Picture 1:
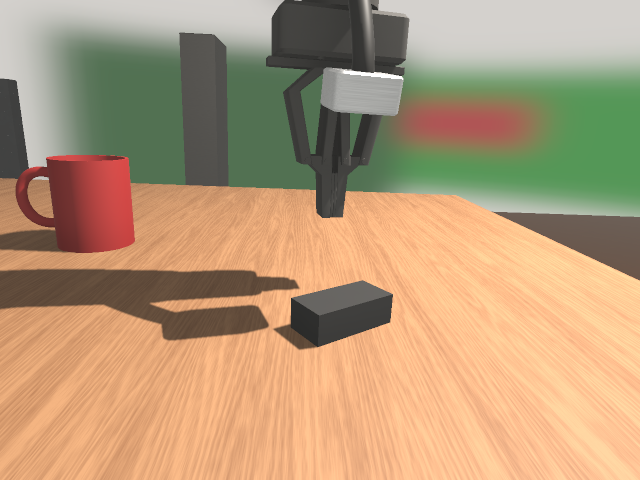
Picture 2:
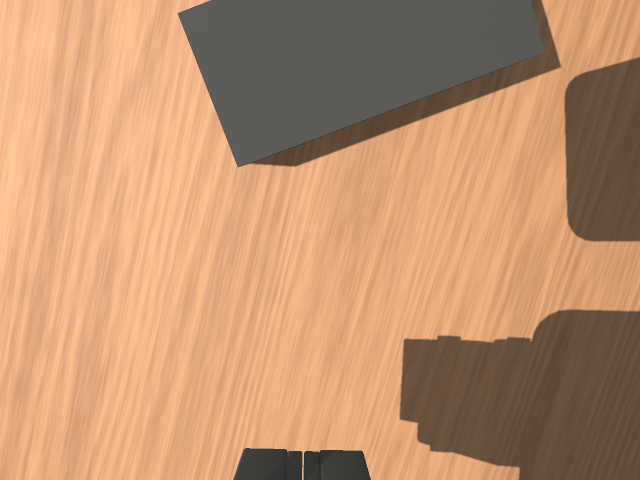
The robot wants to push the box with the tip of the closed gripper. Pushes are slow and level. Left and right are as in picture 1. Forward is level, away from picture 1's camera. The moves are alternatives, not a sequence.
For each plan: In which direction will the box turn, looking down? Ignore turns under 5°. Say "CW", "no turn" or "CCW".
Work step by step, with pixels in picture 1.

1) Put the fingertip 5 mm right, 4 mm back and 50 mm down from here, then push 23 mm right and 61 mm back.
Center of mass: [342, 310]
Path: [332, 275] to [367, 308]
Looking along the push, its line passes 19 mm left of the center of mass.
Pushing on the left turns it clockwise.
Answer: CW

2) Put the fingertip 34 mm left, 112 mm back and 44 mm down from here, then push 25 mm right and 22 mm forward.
Center of mass: [342, 310]
Path: [270, 327] to [313, 312]
The line of the push goes through the center of mass.
That leaves almost no lever to turn it.
Answer: no turn

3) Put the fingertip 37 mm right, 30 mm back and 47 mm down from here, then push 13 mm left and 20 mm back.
Center of mass: [342, 310]
Path: [375, 285] to [361, 294]
The line of the push goes through the center of mass.
That leaves almost no lever to turn it.
Answer: no turn
